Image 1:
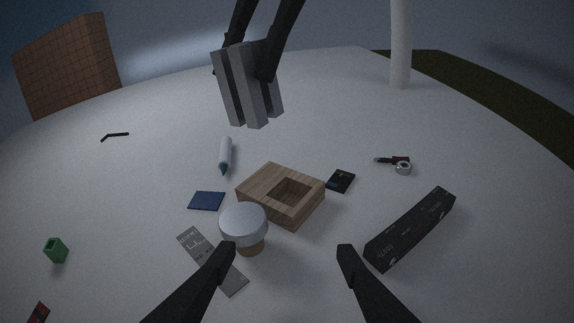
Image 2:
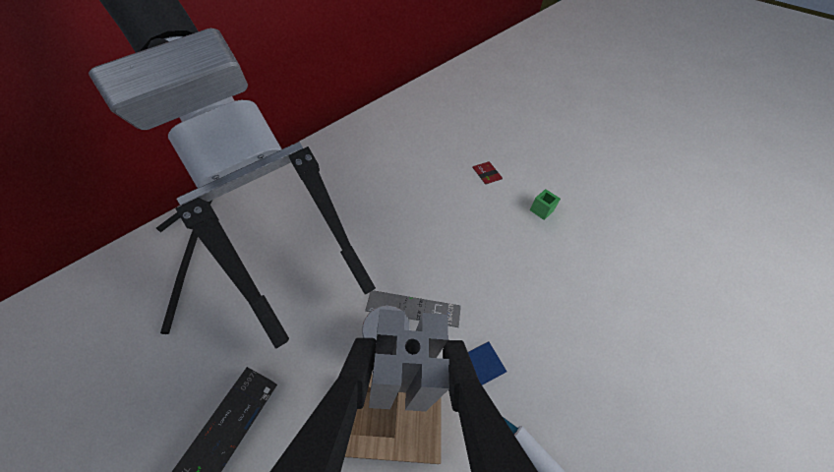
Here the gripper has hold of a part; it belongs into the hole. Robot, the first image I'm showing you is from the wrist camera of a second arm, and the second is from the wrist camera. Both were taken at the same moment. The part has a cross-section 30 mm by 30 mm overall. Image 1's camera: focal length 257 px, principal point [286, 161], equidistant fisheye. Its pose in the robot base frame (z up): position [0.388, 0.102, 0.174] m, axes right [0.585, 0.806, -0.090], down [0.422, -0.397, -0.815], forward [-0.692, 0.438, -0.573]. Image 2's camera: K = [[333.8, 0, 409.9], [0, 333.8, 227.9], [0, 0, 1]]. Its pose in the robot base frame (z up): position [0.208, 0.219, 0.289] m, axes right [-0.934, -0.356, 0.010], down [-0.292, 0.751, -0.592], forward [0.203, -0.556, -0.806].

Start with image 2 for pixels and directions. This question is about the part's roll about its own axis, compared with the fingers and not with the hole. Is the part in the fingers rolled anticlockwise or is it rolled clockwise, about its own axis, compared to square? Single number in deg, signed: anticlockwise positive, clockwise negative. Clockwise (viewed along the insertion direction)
-0.8
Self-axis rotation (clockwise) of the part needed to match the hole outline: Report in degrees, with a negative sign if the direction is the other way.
1.4
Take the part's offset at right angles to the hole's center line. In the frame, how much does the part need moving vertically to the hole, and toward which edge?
6.2 mm, toward the bottom edge
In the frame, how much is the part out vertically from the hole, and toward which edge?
6.2 mm, toward the top edge
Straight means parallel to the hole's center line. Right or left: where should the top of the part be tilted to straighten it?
left
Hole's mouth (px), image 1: [289, 191]
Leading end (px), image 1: [257, 119]
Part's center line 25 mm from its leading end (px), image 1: [249, 88]
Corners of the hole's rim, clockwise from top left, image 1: [265, 195], [285, 176], [312, 187], [293, 208]
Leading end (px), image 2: [399, 379]
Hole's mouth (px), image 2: [375, 411]
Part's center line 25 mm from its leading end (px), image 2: [404, 367]
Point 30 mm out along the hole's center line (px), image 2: [371, 404]
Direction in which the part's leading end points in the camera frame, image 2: [-0.12, 0.59, 0.80]
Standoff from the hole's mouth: 70.8 mm
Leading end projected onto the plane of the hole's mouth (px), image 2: [400, 401]
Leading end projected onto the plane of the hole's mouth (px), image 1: [269, 189]
